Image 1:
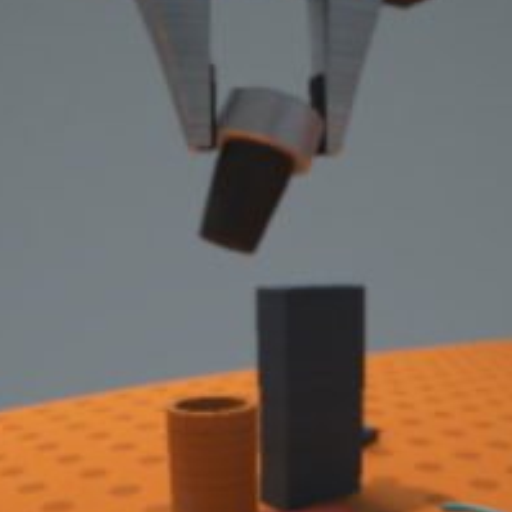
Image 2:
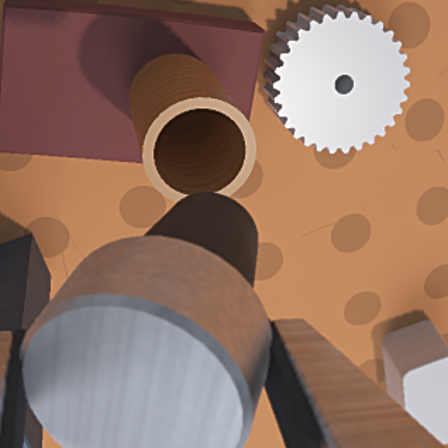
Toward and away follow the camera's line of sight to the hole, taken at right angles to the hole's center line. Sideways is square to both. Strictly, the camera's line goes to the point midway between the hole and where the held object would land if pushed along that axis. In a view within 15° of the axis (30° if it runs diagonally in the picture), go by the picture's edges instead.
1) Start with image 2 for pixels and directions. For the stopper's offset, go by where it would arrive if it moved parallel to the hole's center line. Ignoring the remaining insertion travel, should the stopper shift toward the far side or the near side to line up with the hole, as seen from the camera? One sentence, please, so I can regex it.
It should shift toward the far side.
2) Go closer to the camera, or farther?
Farther.
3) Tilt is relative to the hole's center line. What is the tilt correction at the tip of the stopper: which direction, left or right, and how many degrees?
Left, 21°
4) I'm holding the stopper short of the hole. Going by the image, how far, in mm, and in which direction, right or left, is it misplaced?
4.3 mm, left
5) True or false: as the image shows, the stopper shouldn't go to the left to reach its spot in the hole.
True
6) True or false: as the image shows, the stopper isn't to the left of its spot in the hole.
False
